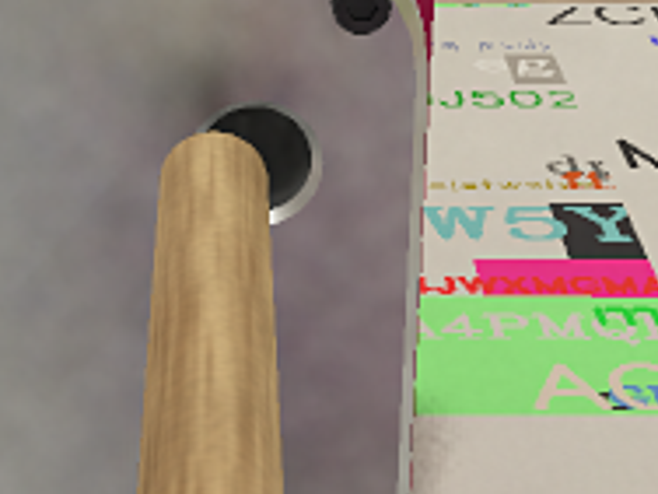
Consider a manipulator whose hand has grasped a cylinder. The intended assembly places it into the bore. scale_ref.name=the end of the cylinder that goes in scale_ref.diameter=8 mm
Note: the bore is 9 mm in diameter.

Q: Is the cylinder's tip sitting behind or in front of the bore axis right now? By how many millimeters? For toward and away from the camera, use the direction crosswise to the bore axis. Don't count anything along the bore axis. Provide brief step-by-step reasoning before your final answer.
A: Tip at (213, 182), bore at (254, 164)
Gap along the axis ≈ 8.2 mm
Pushed straight in, it lands at (213, 141)
Its miss has a component of 23.6 px toward the viewer
Scale that way ≈ 11.88 px/mm
Offset = 23.6 / 11.88 = 2.0 mm
Final answer: 2.0 mm in front

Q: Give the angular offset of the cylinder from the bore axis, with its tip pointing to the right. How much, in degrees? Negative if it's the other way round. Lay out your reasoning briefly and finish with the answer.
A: Tip at (213, 182)
30 mm back along its center line: (211, 374)
If it were straight, that would be at (211, 375)
The difference has a component of 0.3 px to the left
At about 16.48 px/mm, that's 0.3 / 16.48 = 0.0 mm
Its rear end leans asin(0.0 / 30) = 0° that way
Final answer: 0

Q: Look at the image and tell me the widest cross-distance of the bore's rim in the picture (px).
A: 114

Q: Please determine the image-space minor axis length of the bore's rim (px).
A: 105

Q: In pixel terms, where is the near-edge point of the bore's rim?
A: (254, 110)

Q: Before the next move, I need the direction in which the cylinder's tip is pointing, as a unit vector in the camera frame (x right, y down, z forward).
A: [0.01, -0.41, 0.91]

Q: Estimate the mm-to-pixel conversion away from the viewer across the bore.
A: 11.8

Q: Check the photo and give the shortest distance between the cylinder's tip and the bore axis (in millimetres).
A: 3.7
